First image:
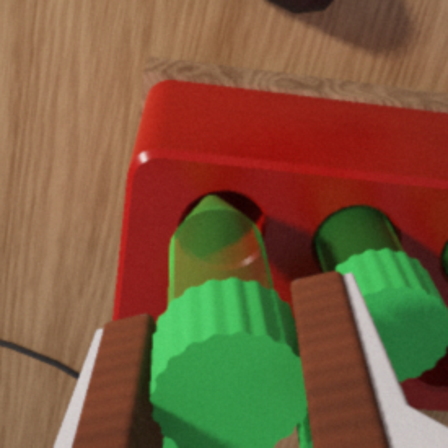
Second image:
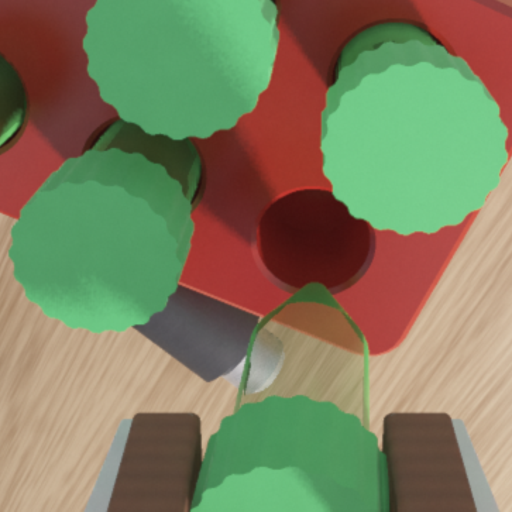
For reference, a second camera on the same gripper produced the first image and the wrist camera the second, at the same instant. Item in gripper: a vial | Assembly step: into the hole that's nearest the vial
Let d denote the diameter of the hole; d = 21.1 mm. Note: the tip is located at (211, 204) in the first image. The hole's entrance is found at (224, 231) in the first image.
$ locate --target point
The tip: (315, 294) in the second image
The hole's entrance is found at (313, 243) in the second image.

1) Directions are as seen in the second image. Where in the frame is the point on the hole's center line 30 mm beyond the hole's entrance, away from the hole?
(310, 345)
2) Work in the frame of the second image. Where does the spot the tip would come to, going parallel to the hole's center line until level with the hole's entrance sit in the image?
(315, 287)
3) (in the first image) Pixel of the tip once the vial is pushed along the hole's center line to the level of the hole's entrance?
(211, 199)
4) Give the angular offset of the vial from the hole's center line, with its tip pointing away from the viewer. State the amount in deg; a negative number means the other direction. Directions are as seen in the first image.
+1
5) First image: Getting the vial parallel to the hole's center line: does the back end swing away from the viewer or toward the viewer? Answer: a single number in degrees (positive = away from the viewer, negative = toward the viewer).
+1
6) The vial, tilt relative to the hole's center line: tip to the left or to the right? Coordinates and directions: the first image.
left
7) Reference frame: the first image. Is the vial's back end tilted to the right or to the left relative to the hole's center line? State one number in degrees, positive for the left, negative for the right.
-3
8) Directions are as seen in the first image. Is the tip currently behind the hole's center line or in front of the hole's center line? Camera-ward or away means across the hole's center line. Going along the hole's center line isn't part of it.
in front
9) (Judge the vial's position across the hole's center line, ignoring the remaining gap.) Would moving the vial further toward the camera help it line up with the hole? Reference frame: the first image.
No
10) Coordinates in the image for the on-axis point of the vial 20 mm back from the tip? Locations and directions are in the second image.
(307, 363)
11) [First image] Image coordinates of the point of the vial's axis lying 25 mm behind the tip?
(219, 273)
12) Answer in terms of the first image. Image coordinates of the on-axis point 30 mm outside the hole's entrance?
(228, 322)
